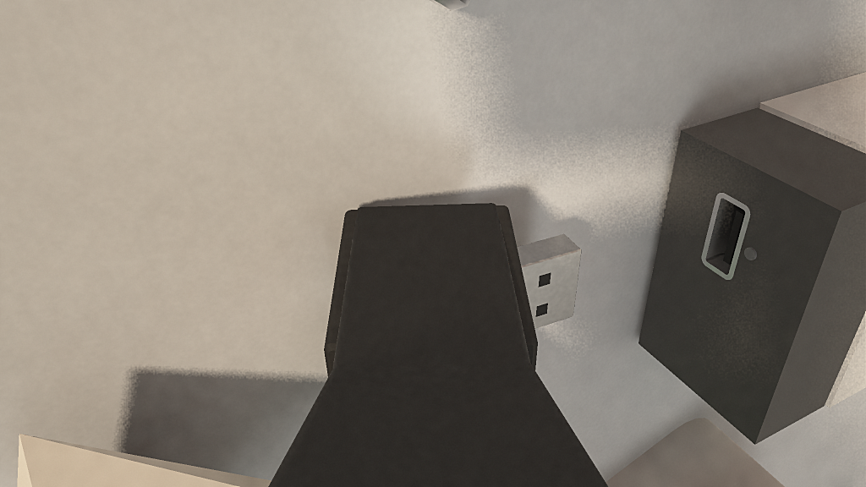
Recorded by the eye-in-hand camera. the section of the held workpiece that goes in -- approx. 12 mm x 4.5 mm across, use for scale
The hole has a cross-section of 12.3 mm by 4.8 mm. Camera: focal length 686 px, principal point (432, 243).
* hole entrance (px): (724, 236)
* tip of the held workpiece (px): (569, 275)
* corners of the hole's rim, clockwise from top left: (721, 196), (746, 211), (728, 275), (705, 260)
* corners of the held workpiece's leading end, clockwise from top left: (564, 232), (582, 249), (574, 317), (557, 299)
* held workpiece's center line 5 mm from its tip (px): (539, 284)
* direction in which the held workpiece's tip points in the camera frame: [0.92, -0.24, 0.32]
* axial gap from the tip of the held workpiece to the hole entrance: 30 mm
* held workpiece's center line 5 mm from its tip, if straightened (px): (540, 286)
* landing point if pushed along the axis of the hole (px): (721, 219)
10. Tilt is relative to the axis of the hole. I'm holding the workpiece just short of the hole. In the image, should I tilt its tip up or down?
Up
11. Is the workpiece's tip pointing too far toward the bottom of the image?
Yes
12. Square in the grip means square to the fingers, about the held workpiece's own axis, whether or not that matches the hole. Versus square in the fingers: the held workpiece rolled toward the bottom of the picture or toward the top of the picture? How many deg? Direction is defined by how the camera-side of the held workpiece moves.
0°
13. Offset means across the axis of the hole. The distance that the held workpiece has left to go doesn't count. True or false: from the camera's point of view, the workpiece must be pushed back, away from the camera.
True
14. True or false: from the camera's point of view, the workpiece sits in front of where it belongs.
True
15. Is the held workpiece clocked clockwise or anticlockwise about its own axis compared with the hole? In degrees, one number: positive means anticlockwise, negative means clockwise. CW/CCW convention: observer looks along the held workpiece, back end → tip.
0
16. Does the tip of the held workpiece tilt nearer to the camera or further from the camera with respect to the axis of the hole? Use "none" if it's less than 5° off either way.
none
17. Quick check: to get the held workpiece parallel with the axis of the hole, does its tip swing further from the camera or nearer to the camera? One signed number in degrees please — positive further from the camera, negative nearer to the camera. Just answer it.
+3
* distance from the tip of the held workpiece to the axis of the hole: 3 mm
